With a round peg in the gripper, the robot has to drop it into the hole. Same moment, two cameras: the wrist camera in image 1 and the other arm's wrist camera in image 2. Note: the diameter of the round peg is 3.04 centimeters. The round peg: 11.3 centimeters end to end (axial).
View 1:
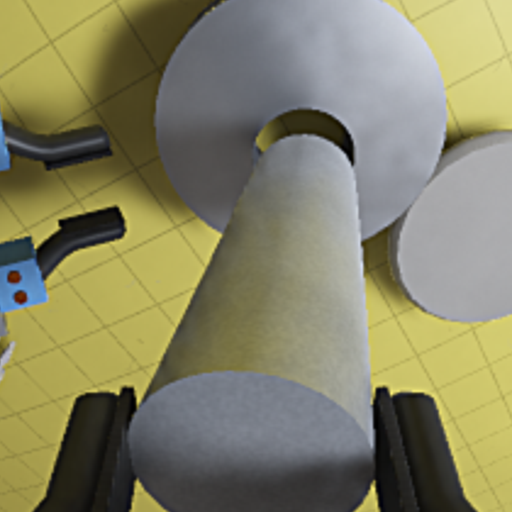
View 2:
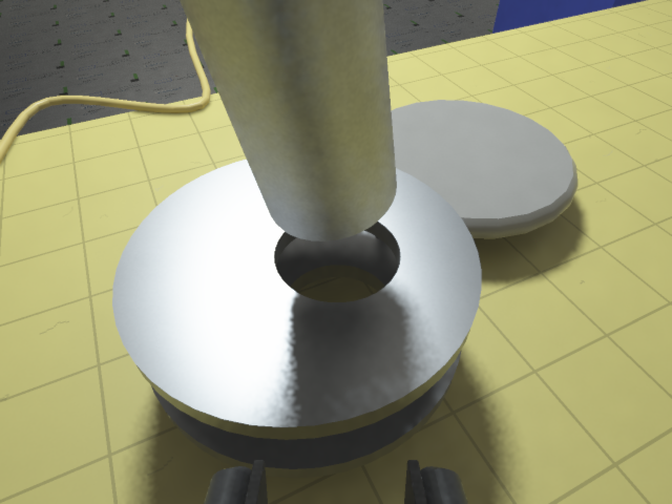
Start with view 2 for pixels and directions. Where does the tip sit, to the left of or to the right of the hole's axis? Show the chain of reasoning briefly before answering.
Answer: Tip at (330, 189), hole at (337, 252)
Gap along the axis ≈ 22.8 mm
Pushed straight in, it lands at (332, 257)
Its miss has a component of 5.1 px to the left
Scale that way ≈ 3.73 px/mm
Offset = 5.1 / 3.73 = 1.4 mm
Final answer: left
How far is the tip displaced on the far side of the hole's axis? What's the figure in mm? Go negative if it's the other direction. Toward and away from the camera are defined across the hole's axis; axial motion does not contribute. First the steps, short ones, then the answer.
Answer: View 2: tip at (330, 189), hole at (337, 252)
View 1: tip at (303, 185), hole at (304, 157)
Let g be the gap along the axis, d the offset away from view 2's camera, and s the offset to the right in view 2
s ≈ -1.4 mm
In view 2 it looks 14.6 mm out along the axis: 0.69 g + 0.72 d + 0.01 s = 14.6
In view 1 it looks -1.6 mm across the axis (right is positive): 0.99 d - 0.12 s = -1.6
Solving: g = 23.0 mm, d = -1.8 mm
Final answer: -1.8
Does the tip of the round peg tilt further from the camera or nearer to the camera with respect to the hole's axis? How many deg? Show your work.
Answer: If it were straight, the round peg would be seen about 52° from end-on
It's seen about 46° from end-on
Its tail end leans 52 - 46 = 6° nearer to the camera, so its tip points further from the camera
Final answer: further, 6 deg
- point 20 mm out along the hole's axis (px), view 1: (309, 184)
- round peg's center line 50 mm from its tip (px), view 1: (290, 256)
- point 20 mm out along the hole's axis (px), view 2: (336, 193)
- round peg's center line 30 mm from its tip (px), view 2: (302, 71)
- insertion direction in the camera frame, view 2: [0.01, 0.69, 0.72]
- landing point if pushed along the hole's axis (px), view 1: (298, 154)
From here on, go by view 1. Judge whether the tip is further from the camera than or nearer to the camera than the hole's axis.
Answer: nearer
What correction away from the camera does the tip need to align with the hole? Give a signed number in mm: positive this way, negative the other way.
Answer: 1.6
